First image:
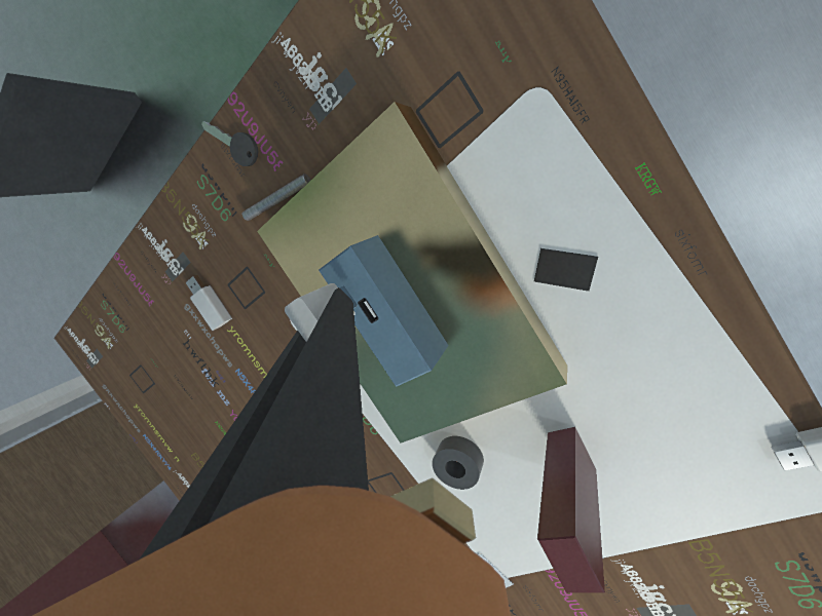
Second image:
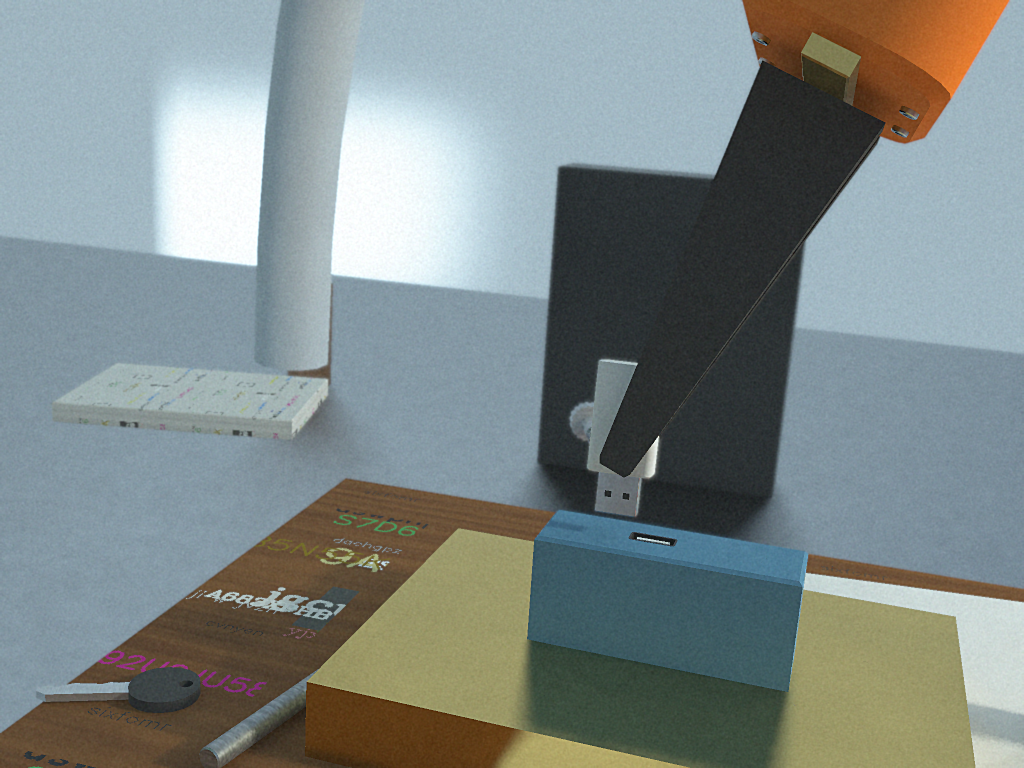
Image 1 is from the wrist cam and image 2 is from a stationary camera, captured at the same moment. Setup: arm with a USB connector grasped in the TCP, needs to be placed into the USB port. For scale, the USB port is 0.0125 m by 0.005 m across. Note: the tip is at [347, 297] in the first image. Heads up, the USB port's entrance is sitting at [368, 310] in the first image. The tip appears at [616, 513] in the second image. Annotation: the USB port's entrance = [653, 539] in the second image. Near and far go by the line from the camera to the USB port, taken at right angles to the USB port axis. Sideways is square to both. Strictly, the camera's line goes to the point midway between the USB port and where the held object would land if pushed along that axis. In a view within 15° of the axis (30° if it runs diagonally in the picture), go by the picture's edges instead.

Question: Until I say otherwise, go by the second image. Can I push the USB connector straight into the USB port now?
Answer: No. Tilt the USB connector's tail end 9 degrees to the near side, pivoting on its tip. Move the USB connector 11.3 mm right. Then push it straight in.
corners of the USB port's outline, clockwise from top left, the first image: [358, 302], [364, 298], [378, 318], [371, 322]
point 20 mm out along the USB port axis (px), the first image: [348, 324]
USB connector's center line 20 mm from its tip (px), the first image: [330, 307]
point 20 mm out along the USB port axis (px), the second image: [659, 473]
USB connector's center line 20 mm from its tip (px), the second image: [623, 445]
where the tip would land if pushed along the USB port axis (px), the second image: [614, 534]
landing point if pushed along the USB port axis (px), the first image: [354, 293]
